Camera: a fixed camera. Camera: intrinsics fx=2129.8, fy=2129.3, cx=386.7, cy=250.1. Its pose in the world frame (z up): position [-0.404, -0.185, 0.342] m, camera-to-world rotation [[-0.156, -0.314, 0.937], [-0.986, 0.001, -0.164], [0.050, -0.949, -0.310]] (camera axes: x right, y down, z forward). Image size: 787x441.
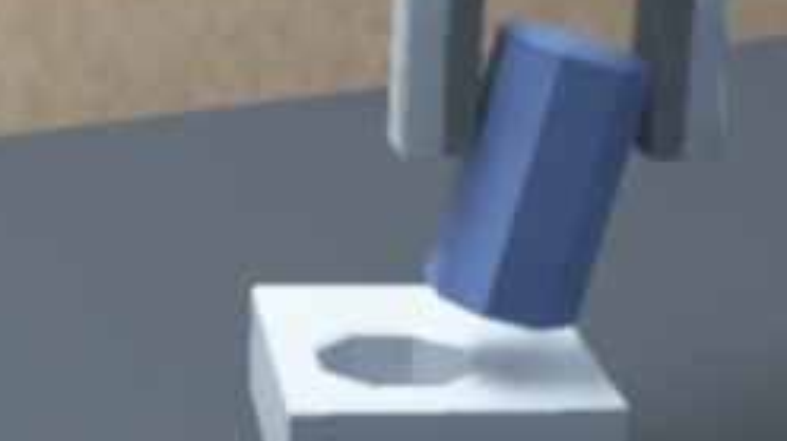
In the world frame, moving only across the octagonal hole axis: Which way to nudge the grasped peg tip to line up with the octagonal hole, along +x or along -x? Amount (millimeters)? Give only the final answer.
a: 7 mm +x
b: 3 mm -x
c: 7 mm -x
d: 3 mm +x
d

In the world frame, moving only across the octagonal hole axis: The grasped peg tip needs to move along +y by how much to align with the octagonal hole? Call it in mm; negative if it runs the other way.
18

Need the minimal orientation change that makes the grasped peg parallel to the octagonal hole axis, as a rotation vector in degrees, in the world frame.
[-13, -2, 0]

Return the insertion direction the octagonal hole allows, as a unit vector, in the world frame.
[0.00, 0.00, -1.00]

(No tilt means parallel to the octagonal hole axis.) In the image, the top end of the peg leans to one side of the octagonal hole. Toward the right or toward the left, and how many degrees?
Toward the right, 13°

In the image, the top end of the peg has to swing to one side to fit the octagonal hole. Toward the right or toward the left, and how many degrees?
Toward the left, 13°

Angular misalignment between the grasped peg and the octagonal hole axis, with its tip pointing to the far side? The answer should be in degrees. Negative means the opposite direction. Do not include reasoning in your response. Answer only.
-5

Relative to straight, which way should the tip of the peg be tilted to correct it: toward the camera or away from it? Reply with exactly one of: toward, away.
away

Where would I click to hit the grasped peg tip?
(497, 305)

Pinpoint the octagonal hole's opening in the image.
(395, 356)

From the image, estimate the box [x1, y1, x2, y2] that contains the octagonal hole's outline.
[315, 329, 475, 385]

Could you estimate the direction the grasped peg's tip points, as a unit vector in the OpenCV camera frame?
[-0.27, 0.93, 0.23]

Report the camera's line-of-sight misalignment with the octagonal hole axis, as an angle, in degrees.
69

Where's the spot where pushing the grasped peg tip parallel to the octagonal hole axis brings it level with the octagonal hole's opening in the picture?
(493, 361)

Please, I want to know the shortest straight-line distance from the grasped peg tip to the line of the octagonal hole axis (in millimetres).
18
